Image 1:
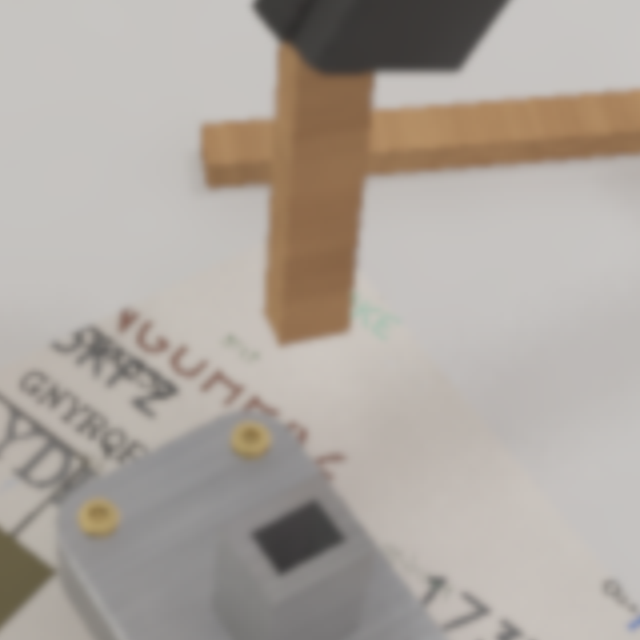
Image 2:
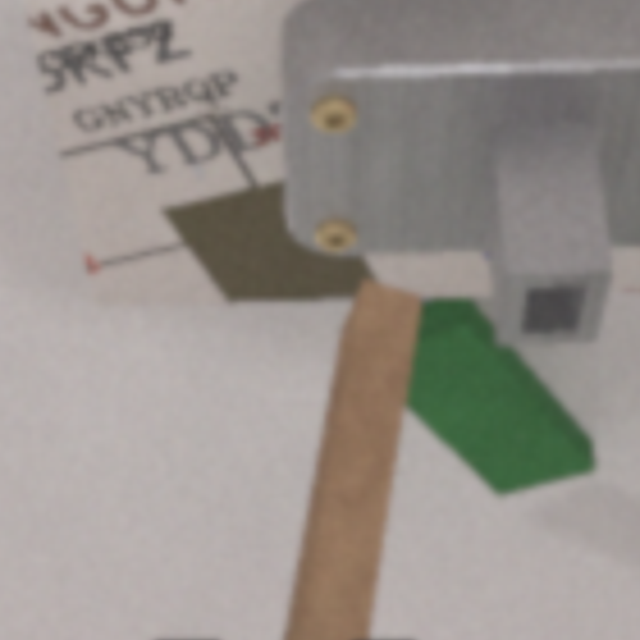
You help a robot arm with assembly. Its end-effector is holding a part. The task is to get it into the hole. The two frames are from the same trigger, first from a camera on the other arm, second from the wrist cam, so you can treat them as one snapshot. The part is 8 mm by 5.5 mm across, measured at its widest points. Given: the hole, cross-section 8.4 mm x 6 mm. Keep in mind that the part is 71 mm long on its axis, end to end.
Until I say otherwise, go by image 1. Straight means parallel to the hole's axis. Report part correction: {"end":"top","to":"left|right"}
{"end":"top","to":"right"}
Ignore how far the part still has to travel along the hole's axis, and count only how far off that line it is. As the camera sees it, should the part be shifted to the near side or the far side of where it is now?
the near side
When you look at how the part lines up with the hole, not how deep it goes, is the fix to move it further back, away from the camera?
No
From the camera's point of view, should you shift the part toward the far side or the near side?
The near side
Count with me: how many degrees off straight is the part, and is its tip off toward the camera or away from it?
11 degrees, toward the camera.
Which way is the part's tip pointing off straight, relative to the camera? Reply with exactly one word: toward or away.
toward
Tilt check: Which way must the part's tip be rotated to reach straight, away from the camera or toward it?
The tip must be rotated 11° away from the camera.
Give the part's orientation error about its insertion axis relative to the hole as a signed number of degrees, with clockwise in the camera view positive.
15°
